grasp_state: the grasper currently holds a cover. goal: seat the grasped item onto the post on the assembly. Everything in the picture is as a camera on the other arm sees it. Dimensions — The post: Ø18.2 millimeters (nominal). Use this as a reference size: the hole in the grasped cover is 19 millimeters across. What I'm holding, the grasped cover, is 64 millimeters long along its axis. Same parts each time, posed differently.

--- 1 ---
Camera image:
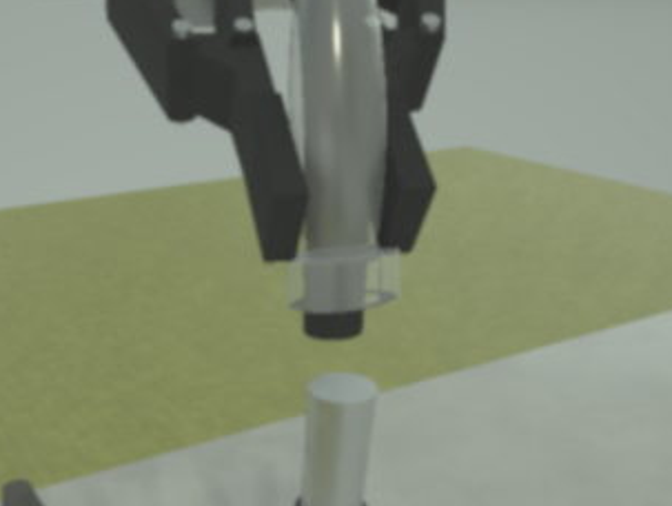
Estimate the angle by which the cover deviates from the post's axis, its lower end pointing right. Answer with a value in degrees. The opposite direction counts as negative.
7
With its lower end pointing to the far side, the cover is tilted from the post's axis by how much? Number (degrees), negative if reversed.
-9

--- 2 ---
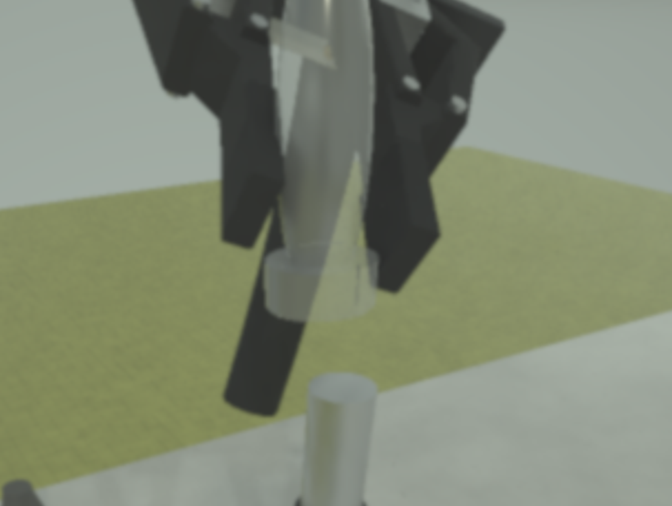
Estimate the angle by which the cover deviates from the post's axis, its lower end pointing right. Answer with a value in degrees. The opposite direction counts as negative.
3
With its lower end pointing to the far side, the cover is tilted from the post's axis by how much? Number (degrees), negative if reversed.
-1

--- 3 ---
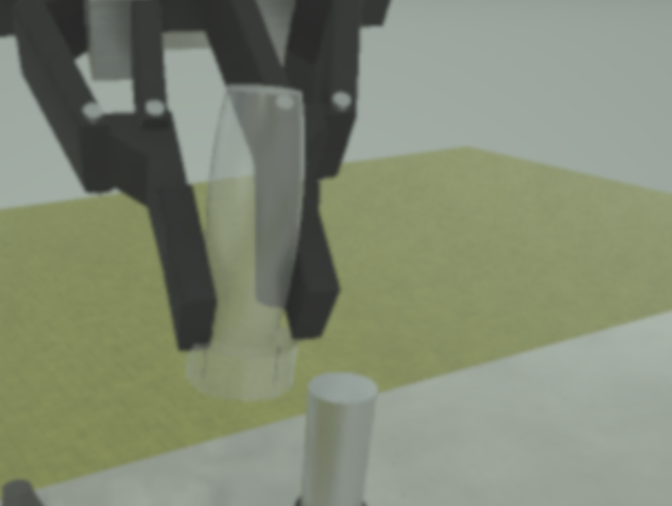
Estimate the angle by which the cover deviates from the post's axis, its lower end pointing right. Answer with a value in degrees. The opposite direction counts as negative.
-4
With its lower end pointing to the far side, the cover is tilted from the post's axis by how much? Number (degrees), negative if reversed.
-2

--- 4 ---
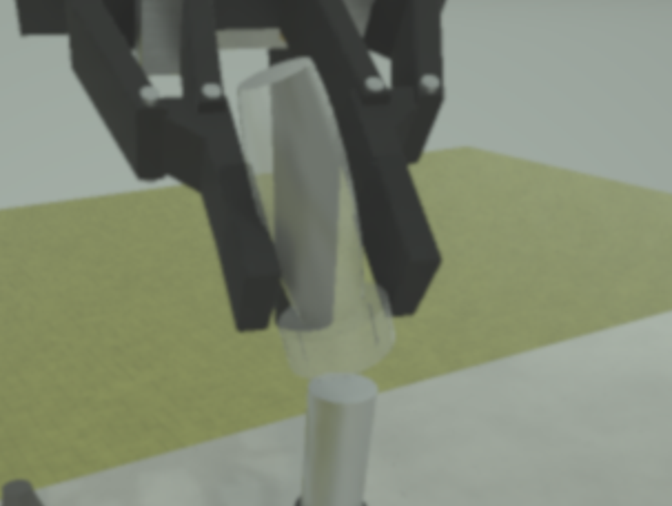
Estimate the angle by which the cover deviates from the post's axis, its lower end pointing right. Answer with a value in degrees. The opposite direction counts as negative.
17
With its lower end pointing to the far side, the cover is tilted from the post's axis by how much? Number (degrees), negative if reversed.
7

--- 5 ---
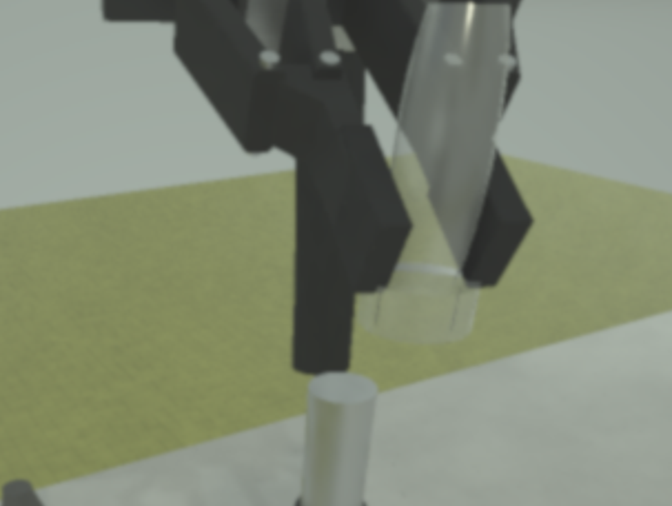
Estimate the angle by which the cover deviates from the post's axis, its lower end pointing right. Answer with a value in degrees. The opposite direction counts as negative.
-1
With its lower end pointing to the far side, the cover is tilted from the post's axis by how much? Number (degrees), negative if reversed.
-3

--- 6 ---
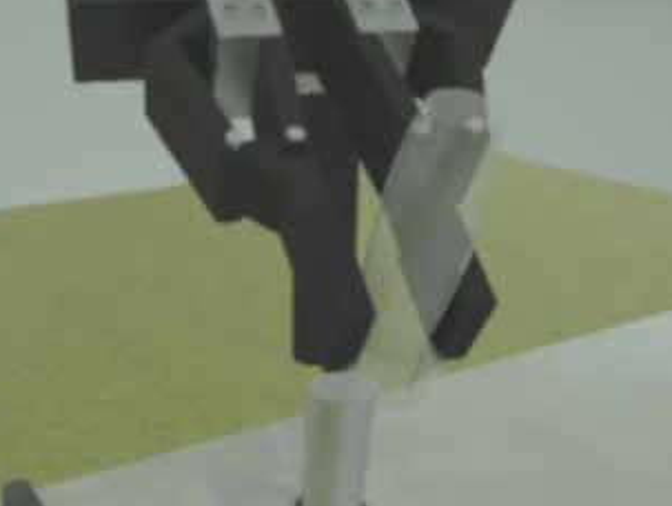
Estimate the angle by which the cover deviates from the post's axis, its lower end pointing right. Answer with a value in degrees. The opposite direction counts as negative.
-9
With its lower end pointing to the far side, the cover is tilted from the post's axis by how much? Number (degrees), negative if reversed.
15

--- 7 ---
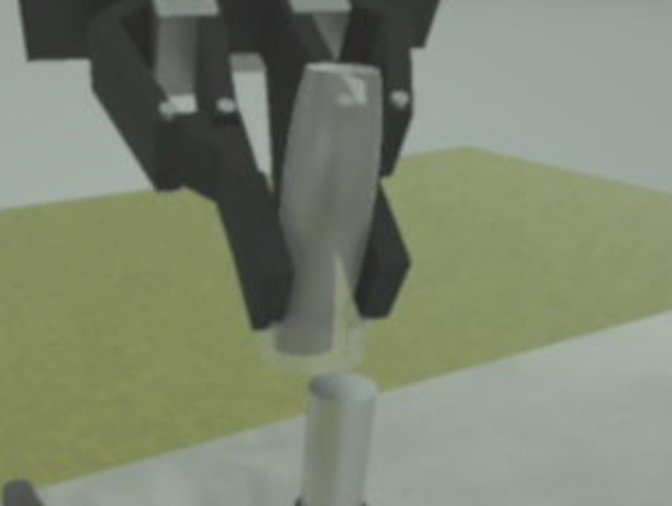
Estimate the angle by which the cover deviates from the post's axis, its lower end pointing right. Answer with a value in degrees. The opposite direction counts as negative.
-3
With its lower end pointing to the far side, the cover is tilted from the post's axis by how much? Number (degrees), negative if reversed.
0

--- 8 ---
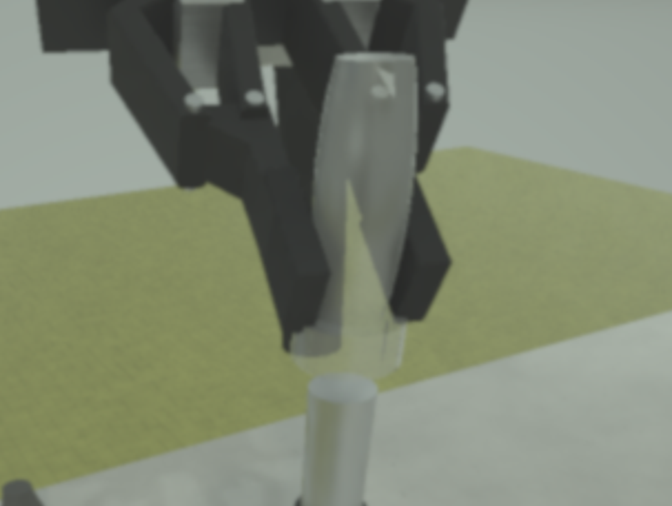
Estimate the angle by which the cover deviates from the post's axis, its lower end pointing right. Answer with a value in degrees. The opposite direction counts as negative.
0
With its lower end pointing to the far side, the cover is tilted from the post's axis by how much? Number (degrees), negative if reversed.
0
